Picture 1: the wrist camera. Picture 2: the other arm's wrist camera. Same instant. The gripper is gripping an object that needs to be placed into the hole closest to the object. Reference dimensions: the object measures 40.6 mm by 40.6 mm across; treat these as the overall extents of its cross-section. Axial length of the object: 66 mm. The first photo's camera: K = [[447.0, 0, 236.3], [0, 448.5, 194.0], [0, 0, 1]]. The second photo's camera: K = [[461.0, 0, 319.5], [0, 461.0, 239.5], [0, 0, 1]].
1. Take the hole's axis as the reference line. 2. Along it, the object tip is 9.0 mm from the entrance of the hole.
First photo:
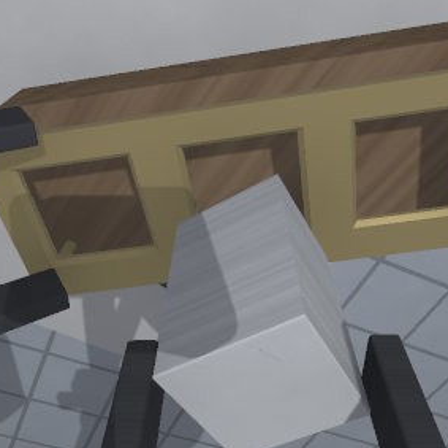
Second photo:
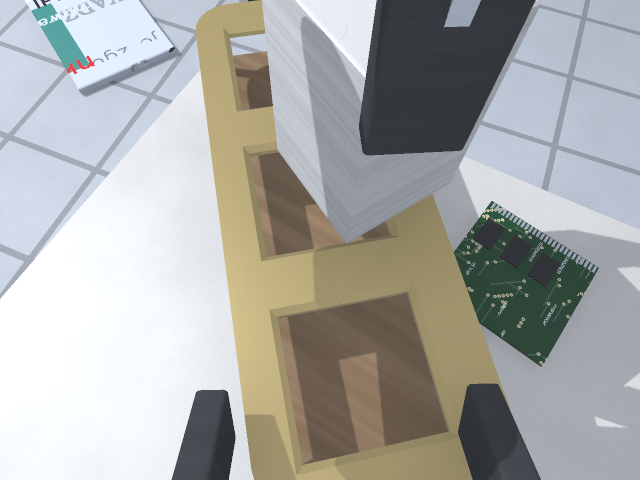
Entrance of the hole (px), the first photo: (247, 192)
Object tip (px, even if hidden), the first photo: (253, 238)
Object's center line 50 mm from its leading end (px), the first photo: (261, 346)
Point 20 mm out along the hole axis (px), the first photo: (249, 222)
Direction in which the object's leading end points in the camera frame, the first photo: [-0.01, -0.51, 0.86]
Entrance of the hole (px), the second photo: (317, 189)
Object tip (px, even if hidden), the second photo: (362, 167)
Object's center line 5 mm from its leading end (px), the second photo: (364, 158)
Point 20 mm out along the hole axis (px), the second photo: (318, 154)
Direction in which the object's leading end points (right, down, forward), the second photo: [-0.02, 0.43, 0.90]
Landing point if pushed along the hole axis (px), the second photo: (360, 182)
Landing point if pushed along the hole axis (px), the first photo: (252, 225)
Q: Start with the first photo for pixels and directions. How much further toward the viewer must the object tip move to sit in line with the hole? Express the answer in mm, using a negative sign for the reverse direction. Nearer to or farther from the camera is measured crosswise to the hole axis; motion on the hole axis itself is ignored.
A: 15.0
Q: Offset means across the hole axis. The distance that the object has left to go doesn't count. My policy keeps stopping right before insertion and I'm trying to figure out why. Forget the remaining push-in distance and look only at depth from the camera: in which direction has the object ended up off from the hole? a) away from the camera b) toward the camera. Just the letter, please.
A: a
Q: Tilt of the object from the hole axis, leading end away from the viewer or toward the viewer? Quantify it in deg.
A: 0°
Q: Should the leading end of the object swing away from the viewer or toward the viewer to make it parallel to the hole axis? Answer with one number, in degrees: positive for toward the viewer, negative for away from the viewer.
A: 0
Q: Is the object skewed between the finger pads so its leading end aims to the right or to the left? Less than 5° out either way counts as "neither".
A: neither
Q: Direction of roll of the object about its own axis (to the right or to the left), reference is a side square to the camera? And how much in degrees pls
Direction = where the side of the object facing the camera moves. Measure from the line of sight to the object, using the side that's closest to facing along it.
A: Left, 25°
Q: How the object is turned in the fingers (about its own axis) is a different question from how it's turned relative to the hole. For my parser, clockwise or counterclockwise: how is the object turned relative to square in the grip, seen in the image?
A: counterclockwise
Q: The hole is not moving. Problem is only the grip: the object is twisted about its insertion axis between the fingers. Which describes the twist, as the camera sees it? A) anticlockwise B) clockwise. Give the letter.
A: A
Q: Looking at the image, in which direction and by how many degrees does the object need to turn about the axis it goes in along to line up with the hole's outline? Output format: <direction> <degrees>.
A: clockwise 21
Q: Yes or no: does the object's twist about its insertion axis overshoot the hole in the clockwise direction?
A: No
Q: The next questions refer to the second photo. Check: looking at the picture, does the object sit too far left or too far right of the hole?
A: Too far right
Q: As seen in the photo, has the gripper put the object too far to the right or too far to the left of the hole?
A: It has put it too far to the right.
